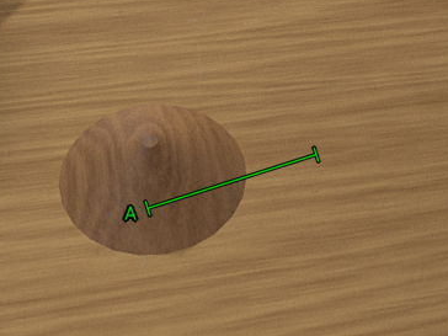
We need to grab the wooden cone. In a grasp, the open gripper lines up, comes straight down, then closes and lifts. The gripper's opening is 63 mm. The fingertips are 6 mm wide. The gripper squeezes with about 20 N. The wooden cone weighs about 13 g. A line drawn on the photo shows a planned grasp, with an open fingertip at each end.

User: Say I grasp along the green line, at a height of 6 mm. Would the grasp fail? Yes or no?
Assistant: Yes
